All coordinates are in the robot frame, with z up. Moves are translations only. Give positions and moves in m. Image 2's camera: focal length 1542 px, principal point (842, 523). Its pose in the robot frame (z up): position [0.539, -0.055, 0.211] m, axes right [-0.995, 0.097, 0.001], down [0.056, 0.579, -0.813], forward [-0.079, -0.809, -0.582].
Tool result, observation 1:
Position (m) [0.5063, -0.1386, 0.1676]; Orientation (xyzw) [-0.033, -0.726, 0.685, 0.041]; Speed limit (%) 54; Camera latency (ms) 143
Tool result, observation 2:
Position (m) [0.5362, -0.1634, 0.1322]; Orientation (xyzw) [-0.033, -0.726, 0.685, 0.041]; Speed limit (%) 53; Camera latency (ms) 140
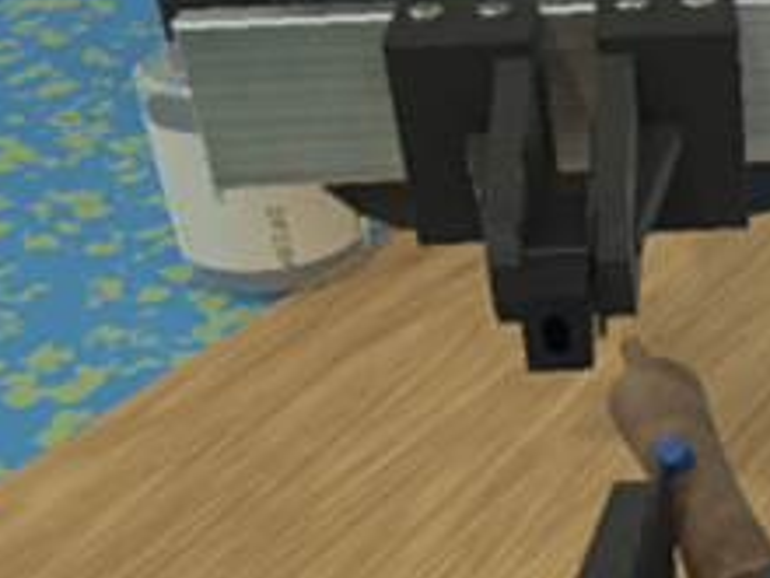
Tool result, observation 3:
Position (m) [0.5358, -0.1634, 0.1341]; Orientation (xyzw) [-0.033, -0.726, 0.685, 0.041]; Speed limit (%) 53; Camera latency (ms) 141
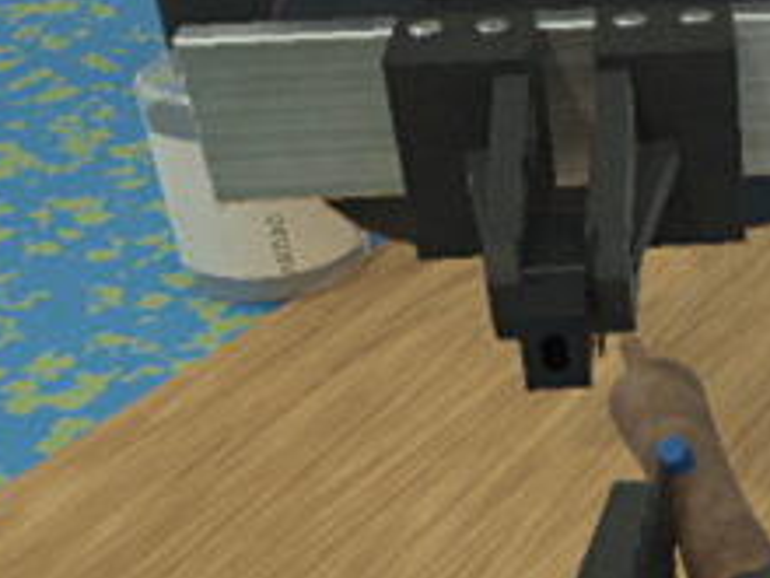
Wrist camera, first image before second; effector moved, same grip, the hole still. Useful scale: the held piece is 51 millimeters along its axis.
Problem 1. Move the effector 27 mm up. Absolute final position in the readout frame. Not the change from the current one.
[0.5358, -0.1634, 0.1611]
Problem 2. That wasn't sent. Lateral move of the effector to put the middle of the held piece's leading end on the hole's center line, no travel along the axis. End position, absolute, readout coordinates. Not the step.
[0.5433, -0.1633, 0.1339]
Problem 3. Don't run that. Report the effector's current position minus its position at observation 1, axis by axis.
[0.0295, -0.0248, -0.0335]
